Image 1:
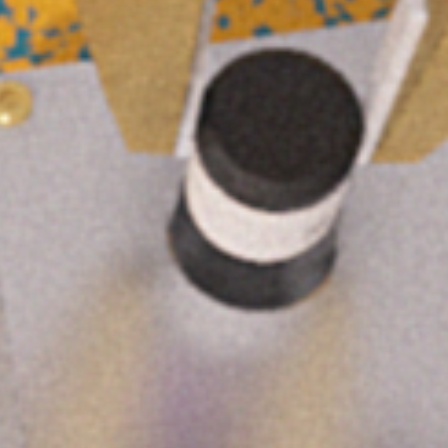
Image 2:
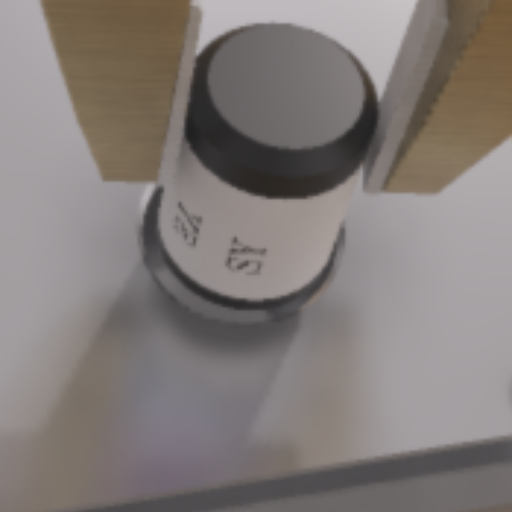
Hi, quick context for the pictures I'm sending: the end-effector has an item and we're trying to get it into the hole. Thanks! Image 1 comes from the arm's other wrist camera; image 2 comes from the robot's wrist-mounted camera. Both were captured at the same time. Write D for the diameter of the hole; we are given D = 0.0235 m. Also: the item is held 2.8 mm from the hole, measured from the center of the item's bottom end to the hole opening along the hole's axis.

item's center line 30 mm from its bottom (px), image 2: x=286, y=85

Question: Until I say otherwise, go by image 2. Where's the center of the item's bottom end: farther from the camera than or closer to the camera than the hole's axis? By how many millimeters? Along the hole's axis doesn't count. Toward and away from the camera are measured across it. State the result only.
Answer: closer, 3 mm

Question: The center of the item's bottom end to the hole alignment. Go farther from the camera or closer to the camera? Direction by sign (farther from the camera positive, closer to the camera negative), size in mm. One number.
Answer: 3
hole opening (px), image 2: x=240, y=230
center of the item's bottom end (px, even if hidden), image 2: x=240, y=246
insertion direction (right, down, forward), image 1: [-0.02, 0.41, 0.91]
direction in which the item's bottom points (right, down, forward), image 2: [-0.07, 0.53, 0.84]
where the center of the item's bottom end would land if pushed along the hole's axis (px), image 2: x=237, y=256
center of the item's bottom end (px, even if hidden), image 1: x=260, y=198

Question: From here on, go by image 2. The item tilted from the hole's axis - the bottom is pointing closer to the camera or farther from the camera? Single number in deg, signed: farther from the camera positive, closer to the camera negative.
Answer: -8
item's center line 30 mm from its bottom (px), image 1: x=281, y=117
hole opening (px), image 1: x=255, y=229
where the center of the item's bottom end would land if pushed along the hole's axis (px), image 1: x=258, y=207
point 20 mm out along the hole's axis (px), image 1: x=274, y=163
